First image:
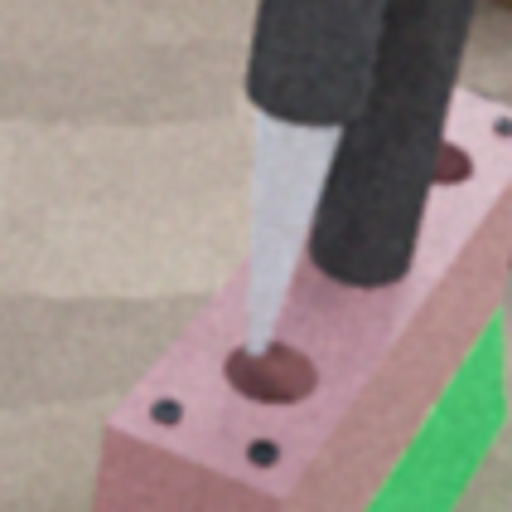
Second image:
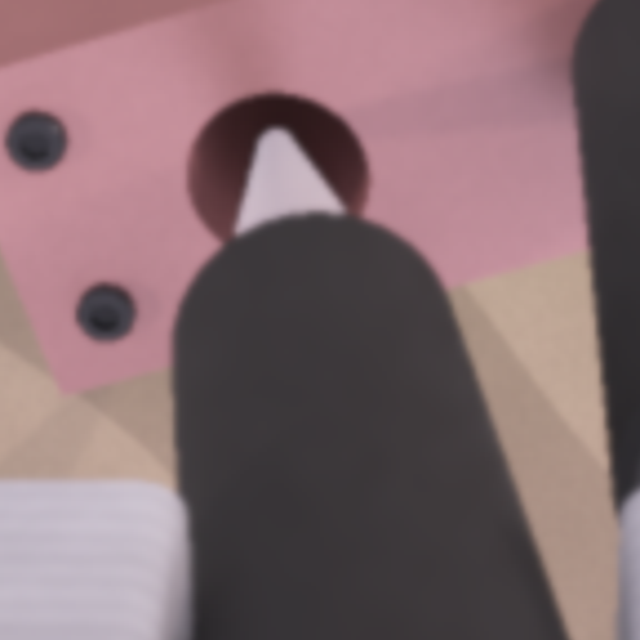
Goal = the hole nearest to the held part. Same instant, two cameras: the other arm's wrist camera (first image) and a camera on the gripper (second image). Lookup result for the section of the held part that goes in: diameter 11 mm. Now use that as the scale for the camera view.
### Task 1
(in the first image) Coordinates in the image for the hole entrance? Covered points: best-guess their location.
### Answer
(271, 372)

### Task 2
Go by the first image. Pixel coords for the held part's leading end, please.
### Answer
(255, 350)

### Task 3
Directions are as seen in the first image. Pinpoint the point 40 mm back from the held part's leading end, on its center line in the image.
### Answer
(308, 72)

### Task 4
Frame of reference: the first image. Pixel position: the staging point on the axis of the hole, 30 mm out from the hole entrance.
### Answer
(308, 189)

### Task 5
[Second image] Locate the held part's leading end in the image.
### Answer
(275, 145)

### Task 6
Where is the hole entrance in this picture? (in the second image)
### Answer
(278, 178)

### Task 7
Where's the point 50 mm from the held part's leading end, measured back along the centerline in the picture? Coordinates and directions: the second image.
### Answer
(335, 453)

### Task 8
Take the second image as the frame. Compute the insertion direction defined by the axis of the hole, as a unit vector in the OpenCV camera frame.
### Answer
[0.02, -0.37, 0.93]

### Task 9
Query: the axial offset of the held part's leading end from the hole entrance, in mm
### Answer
1.7 mm

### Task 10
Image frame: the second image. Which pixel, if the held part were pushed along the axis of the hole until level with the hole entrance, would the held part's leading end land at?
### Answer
(277, 135)

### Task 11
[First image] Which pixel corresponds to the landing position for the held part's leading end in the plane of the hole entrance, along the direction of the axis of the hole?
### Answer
(253, 359)

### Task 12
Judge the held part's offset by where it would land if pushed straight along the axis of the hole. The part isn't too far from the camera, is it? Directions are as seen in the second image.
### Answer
No, it isn't.

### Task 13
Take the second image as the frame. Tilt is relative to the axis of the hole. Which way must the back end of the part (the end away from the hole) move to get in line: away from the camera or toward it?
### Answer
Away from the camera

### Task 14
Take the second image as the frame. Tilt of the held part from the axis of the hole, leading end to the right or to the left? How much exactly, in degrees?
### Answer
left, 6°

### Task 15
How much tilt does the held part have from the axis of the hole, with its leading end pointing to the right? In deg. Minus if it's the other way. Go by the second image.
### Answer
-6
